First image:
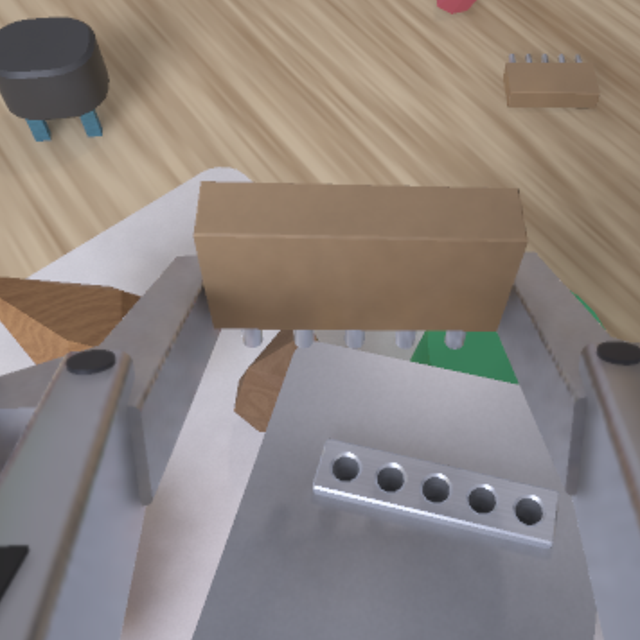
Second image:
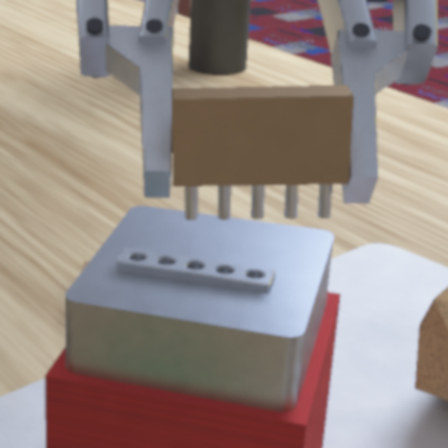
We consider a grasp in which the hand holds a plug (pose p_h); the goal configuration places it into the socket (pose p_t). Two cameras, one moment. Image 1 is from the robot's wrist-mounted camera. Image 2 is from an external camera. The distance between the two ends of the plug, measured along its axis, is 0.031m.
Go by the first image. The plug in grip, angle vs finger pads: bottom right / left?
Left
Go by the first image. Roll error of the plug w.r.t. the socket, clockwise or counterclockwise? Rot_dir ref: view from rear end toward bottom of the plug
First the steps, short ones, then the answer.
Across its bottom, its midline runs from (243,339) to (463,341)
Matched to the socket, that would run from (249,315) to (462,365)
So it's rolled about 15° counterclockwise
So: Counterclockwise
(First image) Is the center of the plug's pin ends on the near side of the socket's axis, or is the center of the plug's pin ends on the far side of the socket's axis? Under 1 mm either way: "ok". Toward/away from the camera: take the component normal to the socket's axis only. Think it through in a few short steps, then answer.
The first image: bottom at (354,340), socket at (436,488)
The second image: bottom at (257,217), socket at (195,265)
Let g be the gap along the axis, d the offset away from the first image's camera, and s the offset to the right in the first image
s ≈ -15.3 mm
In the first image it looks 19.7 mm out along the axis: 0.37 g + 0.92 d + 0.14 s = 19.7
In the second image it looks 12.4 mm out along the axis: 0.9 g - 0.44 d + 0.02 s = 12.4
Solving: g = 21.5 mm, d = 15.1 mm
So: Far side
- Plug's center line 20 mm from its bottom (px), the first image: (359,264)
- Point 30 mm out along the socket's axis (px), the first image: (452,409)
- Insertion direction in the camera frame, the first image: [-0.02, 0.56, 0.83]
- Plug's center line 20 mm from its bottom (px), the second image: (259,138)
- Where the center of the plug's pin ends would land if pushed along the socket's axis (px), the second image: (251,296)
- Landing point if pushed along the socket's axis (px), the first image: (356,402)
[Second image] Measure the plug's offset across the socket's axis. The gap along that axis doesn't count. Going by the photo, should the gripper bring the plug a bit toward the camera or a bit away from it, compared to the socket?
A bit away from the camera, 15.6 mm.
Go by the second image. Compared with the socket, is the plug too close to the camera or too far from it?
Too close
